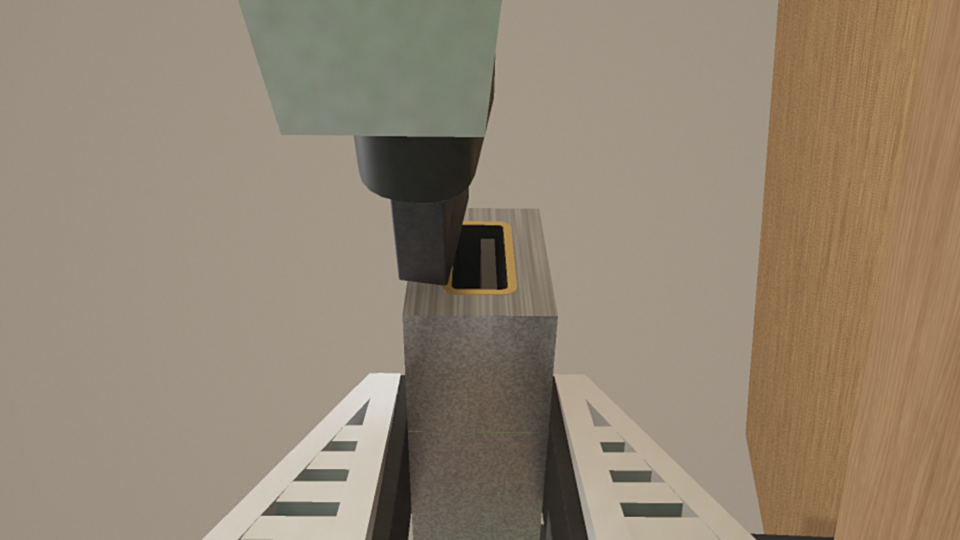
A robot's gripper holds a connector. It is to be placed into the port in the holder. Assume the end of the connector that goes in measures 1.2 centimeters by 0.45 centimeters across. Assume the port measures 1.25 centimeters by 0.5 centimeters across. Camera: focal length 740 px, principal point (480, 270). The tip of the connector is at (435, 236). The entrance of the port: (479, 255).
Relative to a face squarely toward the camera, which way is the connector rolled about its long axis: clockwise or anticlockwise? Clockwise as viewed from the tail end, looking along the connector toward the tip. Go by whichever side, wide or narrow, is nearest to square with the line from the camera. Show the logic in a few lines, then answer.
Across its tip, its midline runs from (412, 234) to (459, 239)
Square to the camera, that would run from (411, 238) to (459, 235)
So it's rolled about 13° clockwise
Final answer: clockwise
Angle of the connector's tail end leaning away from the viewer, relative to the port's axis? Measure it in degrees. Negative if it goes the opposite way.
-18
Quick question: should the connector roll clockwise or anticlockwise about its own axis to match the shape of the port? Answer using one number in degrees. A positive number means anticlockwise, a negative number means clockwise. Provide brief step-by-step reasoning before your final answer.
Across its tip, its midline runs from (412, 234) to (459, 239)
Matched to the port, that would run from (411, 236) to (459, 237)
So it's rolled about 9° clockwise
Final answer: 9
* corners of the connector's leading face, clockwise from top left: (425, 191), (469, 196), (447, 287), (397, 281)
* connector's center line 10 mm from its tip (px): (431, 153)
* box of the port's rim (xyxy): [451, 224, 508, 290]
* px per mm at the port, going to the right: 10.5
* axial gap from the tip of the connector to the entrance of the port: 2.0 mm
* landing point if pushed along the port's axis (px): (436, 255)
